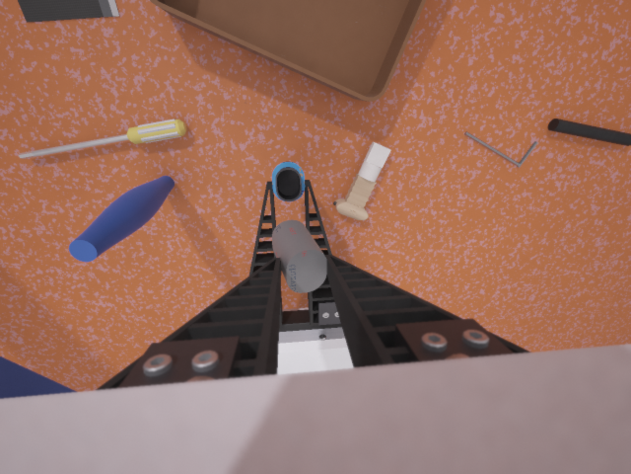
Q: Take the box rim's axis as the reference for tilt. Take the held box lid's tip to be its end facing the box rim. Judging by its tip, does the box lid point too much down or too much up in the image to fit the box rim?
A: up
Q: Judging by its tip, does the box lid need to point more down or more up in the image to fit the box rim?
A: down
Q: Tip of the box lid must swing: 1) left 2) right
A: 2
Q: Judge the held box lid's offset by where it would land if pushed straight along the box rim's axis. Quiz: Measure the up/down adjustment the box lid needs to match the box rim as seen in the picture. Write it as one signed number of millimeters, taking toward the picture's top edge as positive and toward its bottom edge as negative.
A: +28.0 mm
